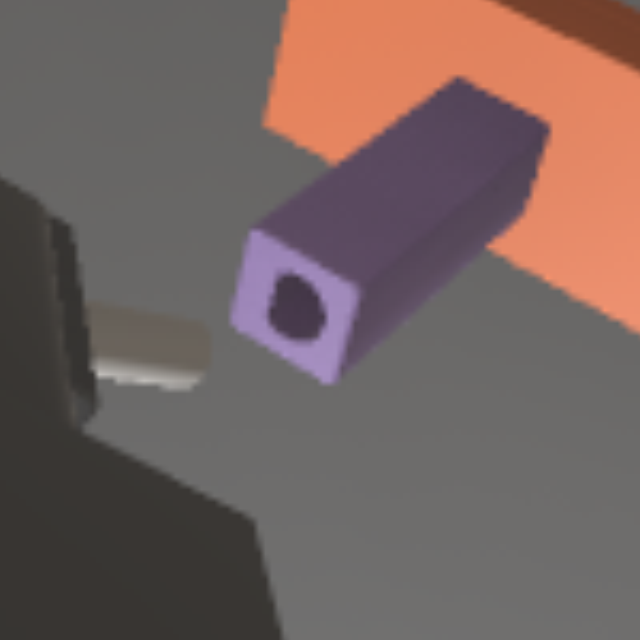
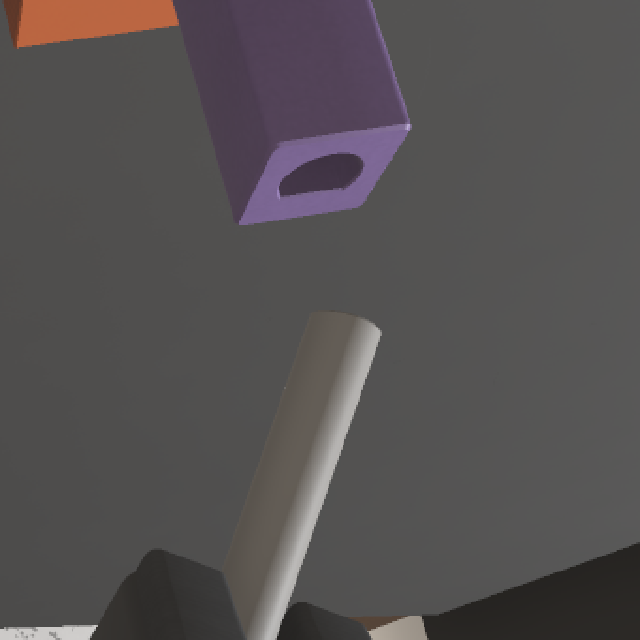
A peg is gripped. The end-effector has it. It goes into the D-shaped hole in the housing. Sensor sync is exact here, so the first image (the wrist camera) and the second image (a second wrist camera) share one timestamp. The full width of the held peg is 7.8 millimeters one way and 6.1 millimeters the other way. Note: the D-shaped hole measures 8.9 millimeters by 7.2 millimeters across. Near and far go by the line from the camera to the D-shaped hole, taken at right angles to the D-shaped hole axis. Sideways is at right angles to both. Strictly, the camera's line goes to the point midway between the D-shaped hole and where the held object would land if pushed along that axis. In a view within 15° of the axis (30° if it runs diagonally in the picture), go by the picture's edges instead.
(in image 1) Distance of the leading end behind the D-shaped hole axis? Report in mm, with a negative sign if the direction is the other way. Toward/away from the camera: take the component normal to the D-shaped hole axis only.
+2
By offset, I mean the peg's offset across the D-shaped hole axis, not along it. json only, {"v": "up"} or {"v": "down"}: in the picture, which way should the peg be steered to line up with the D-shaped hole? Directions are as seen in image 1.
{"v": "down"}
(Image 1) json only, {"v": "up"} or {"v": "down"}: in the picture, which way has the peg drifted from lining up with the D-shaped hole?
{"v": "up"}
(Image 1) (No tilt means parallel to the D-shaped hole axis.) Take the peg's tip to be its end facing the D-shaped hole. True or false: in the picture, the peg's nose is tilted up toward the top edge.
False
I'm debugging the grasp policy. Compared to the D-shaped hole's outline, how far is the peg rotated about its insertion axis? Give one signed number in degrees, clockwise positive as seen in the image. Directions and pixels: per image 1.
30°
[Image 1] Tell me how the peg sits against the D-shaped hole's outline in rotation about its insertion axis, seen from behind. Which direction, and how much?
Clockwise, 30 degrees
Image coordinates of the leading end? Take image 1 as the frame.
(185, 352)
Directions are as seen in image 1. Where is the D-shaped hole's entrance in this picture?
(291, 306)
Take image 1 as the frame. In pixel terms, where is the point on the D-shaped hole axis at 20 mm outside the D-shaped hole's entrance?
(185, 390)
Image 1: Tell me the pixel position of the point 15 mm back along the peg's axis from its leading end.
(94, 337)
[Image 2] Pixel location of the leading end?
(345, 323)
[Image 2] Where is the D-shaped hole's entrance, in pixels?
(320, 179)
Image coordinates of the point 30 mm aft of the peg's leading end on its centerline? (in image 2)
(254, 586)
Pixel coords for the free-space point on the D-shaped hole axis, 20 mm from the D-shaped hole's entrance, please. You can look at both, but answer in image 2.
(370, 347)
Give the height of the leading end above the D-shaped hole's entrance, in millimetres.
15 mm
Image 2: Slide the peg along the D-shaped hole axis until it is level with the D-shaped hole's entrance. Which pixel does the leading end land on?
(308, 198)
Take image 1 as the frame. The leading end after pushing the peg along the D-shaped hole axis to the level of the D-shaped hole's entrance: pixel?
(266, 291)
